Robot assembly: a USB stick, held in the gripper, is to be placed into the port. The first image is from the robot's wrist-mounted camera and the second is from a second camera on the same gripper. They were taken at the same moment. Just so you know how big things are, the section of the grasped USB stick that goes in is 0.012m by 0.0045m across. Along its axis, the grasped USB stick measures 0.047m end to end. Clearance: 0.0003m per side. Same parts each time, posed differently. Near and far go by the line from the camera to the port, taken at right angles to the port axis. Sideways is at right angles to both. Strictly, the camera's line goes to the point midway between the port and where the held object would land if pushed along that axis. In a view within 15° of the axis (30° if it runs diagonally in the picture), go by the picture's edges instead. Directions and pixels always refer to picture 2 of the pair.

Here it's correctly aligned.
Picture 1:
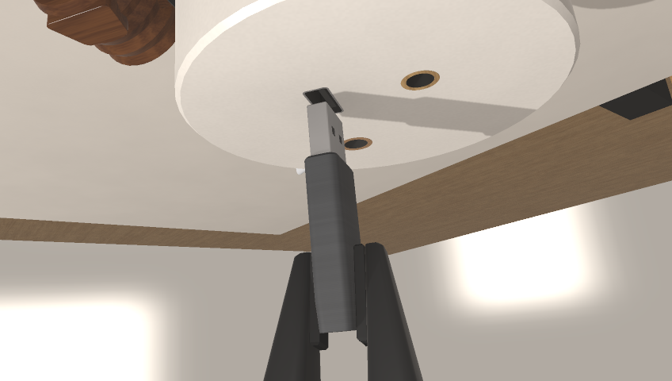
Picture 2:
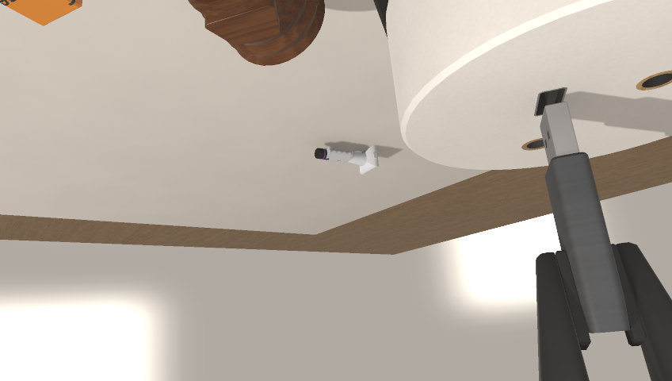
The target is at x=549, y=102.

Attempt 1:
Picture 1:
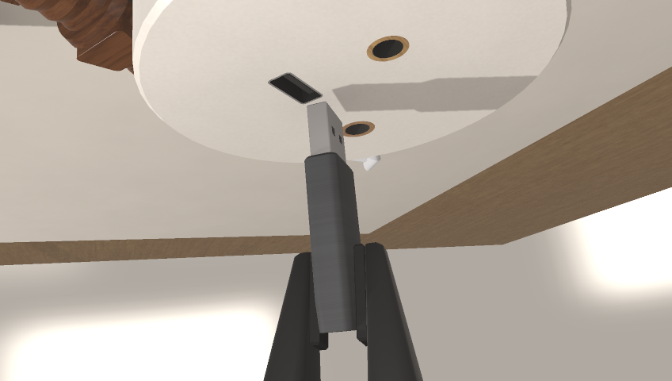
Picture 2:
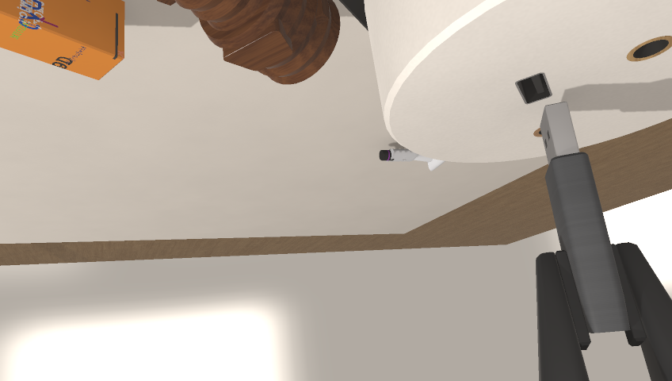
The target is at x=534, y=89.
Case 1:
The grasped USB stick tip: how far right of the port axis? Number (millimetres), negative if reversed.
2.1
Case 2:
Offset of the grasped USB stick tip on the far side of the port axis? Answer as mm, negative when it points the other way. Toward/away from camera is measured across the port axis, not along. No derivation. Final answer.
7.9
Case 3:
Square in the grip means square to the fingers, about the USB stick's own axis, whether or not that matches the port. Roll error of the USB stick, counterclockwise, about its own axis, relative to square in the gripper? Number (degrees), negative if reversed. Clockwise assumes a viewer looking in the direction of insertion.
0
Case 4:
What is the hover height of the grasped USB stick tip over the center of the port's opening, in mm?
3.6 mm
